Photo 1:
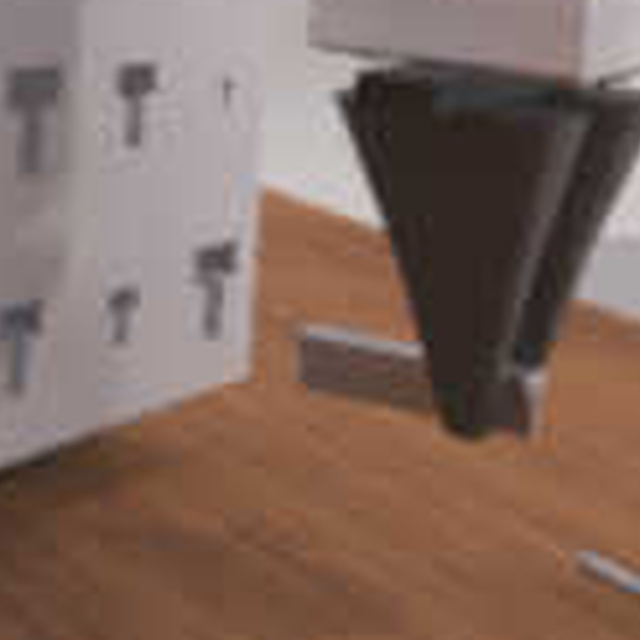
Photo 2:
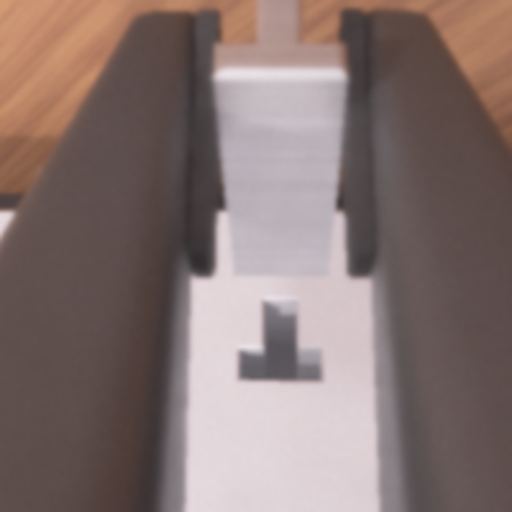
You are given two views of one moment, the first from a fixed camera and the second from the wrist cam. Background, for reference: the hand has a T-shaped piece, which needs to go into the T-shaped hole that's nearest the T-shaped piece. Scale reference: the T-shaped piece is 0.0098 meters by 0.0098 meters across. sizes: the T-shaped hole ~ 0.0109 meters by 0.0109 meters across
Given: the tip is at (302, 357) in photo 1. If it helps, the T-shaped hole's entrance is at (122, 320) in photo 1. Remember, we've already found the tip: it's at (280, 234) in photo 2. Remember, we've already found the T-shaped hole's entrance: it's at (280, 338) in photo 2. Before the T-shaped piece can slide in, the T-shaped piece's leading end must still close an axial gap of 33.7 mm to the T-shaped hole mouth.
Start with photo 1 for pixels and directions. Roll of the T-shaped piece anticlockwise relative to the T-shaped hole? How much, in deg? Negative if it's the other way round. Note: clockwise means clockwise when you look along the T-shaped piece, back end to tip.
0

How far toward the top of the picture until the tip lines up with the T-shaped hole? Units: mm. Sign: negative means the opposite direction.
-0.1
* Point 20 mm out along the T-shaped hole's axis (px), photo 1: (227, 342)
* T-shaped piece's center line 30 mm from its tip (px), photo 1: (477, 393)
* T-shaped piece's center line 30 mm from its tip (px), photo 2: (280, 86)
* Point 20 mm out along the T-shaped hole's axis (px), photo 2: (280, 281)
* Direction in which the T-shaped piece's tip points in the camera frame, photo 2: [0.04, 0.55, 0.84]
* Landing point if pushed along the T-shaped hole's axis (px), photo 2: (281, 339)
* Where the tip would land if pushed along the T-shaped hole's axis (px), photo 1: (122, 320)
